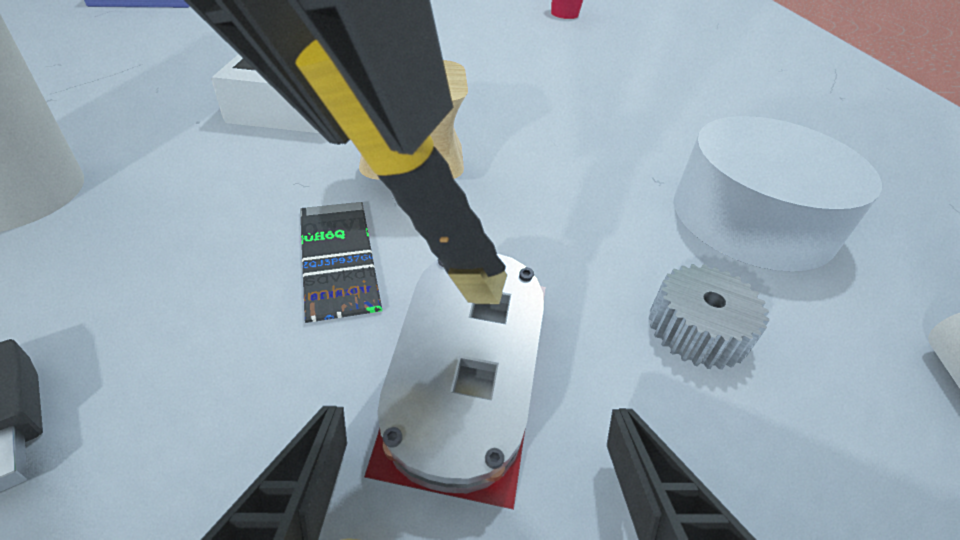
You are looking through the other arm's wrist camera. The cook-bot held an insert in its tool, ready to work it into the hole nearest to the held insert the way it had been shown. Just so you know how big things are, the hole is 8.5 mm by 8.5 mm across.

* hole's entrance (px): [490, 305]
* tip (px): [488, 289]
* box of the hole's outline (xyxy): [470, 288, 510, 323]
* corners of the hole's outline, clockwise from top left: [477, 288], [510, 294], [504, 323], [470, 316]
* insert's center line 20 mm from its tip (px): [449, 228]
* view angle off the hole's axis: 32.9 degrees
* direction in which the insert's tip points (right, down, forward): [0.38, 0.61, 0.70]

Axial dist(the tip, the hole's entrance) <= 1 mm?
no
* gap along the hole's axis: 16.0 mm
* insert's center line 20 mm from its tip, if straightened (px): [494, 228]
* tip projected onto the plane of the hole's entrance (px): [485, 327]

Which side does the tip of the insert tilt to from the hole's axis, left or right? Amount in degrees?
right, 24.9 degrees

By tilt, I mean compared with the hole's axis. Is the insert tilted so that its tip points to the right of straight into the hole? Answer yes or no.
yes

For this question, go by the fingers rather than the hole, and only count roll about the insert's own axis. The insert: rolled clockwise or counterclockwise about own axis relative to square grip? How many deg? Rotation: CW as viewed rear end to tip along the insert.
counterclockwise, 17.4 degrees

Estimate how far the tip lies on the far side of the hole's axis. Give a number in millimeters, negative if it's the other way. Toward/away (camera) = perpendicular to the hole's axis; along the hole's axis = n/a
-6.5

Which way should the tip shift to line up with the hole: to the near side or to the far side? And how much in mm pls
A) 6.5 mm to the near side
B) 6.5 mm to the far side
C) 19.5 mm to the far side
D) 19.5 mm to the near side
B

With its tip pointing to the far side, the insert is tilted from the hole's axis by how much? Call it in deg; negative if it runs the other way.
-1.9

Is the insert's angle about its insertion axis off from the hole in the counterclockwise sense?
No.

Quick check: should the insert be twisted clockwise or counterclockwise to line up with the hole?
counterclockwise
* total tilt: 25.0 degrees
